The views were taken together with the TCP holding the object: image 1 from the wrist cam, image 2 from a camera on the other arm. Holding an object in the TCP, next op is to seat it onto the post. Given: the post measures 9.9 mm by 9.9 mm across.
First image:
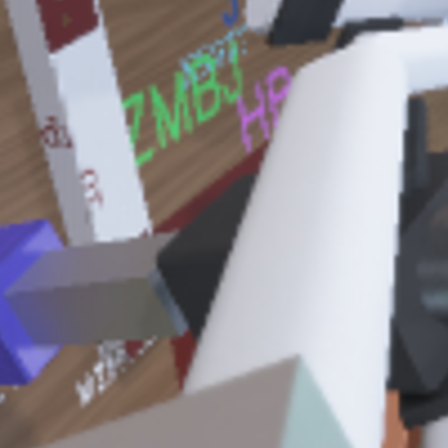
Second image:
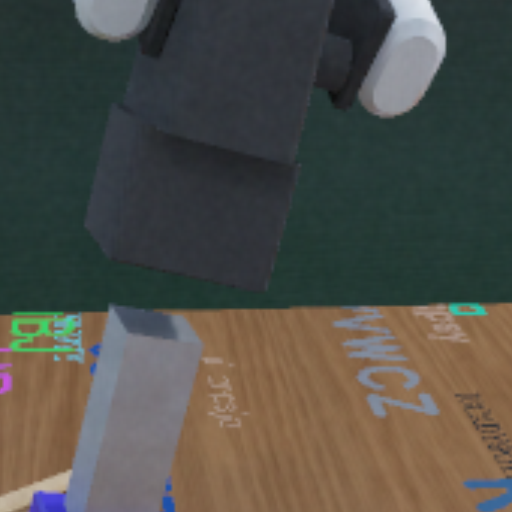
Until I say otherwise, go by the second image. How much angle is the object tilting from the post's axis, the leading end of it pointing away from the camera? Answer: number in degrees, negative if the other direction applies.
-5
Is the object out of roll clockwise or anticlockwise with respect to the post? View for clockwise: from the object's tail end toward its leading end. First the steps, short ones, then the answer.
Across its leading end, its midline runs from (94, 241) to (247, 275)
Matched to the post, that would run from (95, 242) to (245, 274)
So it's rolled about 4° clockwise
Final answer: clockwise
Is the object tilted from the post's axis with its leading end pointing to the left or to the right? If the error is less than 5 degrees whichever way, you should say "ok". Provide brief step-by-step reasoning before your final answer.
Leading end at (172, 258)
30 mm back along its center line: (234, 11)
If it were straight, that would be at (234, 12)
The difference has a component of 0.1 px to the left
At about 8.66 px/mm, that's 0.1 / 8.66 = 0.0 mm
Its tail end leans asin(0.0 / 30) = 0° that way
Final answer: ok
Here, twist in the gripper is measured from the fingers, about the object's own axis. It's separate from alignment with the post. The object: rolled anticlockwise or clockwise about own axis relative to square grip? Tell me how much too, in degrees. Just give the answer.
clockwise, 3 degrees
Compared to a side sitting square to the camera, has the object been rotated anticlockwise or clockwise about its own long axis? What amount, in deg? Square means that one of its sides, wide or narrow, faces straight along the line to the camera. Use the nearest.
anticlockwise, 15 degrees
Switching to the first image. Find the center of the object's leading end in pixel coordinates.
(233, 277)
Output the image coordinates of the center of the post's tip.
(184, 282)
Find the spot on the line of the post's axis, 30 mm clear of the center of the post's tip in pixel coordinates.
(369, 261)
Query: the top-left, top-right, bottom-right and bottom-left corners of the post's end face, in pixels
(186, 229), (219, 287), (181, 336), (146, 276)
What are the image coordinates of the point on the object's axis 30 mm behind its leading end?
(420, 263)
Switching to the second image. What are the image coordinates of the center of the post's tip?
(156, 324)
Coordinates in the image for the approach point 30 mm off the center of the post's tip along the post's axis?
(216, 87)
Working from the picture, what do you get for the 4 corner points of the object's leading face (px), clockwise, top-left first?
(81, 224), (227, 257), (269, 295), (108, 260)
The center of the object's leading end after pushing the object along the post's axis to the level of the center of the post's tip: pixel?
(156, 324)
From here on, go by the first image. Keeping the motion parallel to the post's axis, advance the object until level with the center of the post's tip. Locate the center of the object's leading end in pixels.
(184, 282)
